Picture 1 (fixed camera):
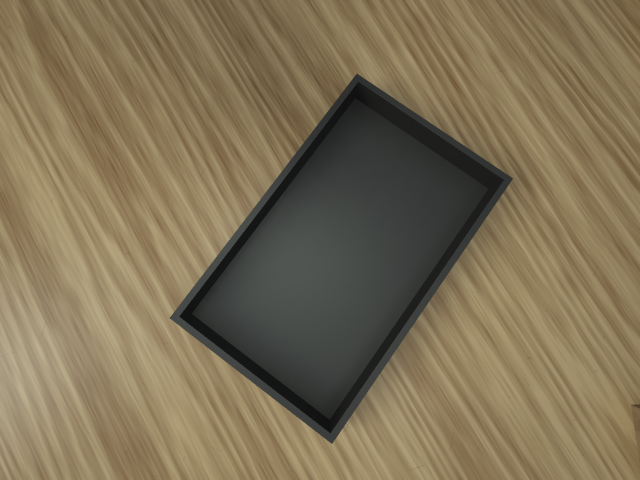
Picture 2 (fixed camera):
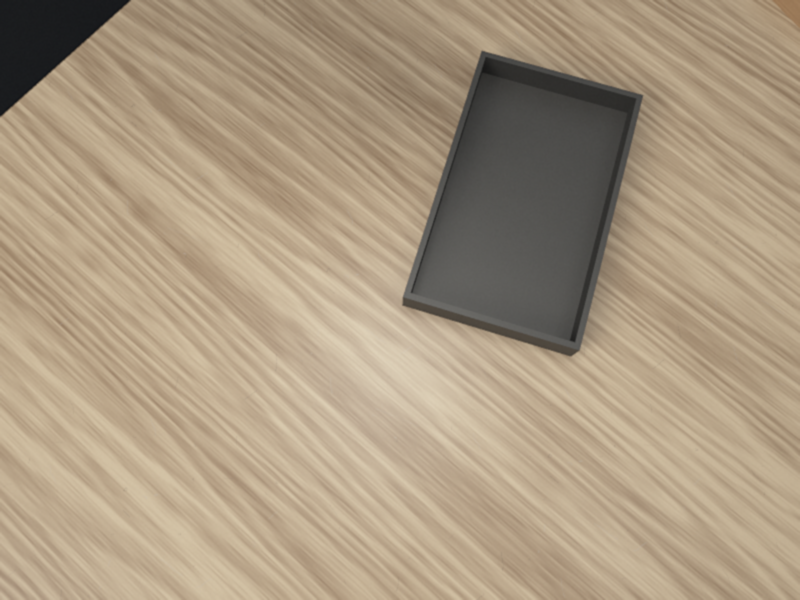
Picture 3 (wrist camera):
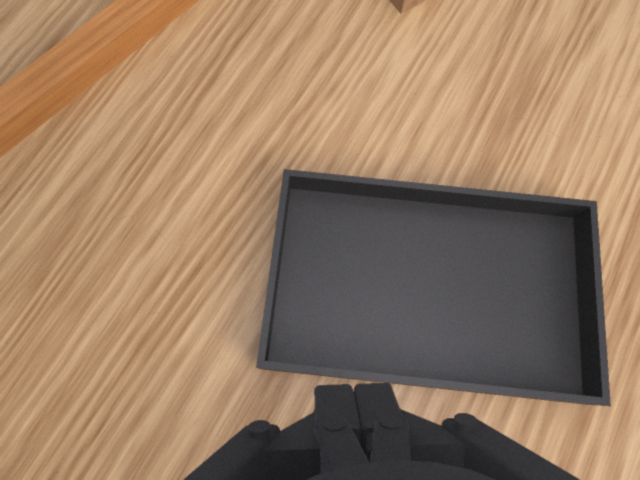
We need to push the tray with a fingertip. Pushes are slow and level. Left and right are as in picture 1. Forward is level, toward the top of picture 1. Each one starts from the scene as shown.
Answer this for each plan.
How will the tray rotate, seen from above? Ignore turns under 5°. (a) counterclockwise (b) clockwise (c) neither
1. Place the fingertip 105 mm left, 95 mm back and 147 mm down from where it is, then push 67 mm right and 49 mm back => a
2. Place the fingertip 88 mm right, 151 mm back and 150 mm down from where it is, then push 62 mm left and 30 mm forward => b
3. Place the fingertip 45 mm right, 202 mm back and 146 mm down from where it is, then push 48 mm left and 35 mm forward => b
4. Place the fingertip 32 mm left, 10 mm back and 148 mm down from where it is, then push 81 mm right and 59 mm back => b
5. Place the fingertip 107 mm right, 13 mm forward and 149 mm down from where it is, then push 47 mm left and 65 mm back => c
